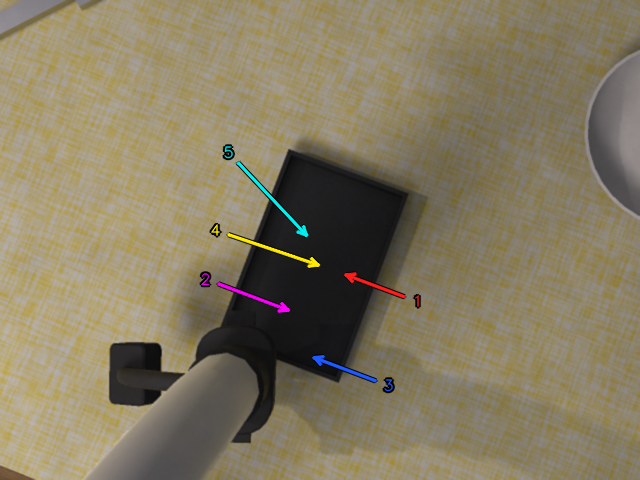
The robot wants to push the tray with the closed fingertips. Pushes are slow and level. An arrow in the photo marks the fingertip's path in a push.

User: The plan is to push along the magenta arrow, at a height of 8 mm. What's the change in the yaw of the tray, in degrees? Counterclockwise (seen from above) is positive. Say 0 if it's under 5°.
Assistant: 23
